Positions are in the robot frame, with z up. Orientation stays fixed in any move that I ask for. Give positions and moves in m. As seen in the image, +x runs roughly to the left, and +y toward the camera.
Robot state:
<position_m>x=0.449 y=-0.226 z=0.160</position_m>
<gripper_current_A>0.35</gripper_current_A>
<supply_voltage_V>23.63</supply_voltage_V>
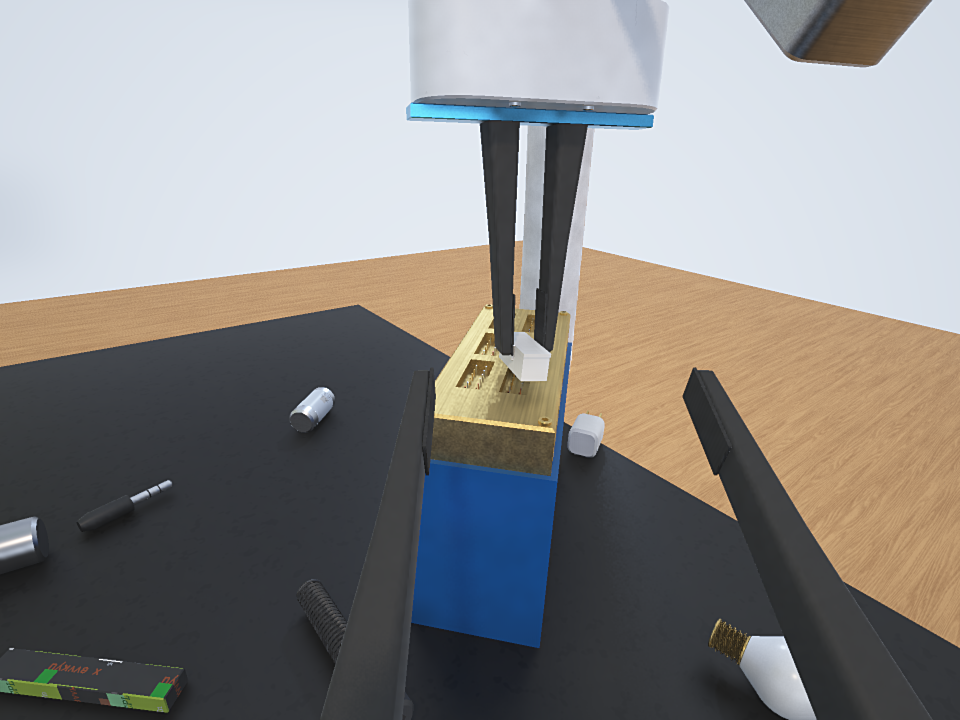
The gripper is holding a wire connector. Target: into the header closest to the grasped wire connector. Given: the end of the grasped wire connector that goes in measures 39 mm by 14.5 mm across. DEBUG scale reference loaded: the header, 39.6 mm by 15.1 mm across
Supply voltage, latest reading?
23.63 V
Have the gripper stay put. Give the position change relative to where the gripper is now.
x=0.000 y=0.000 z=0.000
